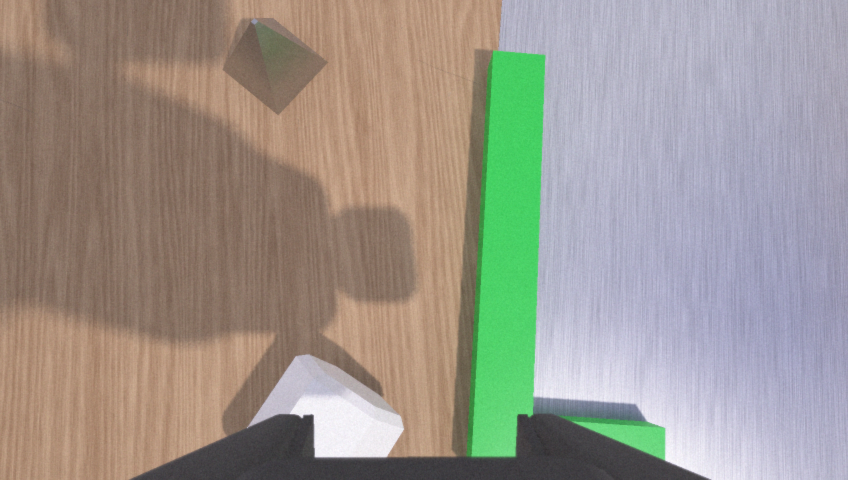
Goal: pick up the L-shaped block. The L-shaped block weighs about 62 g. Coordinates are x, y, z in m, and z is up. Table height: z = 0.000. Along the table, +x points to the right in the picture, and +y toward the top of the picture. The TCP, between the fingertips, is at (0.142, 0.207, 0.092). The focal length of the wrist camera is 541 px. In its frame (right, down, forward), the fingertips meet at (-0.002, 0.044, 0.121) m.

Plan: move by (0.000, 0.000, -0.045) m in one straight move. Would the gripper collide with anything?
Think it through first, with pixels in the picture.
Path of the gripper's tip: (416, 434) to (412, 408)
Height above the table: 0.092 m to 0.048 m
Nothing is in the way.
Answer: No.
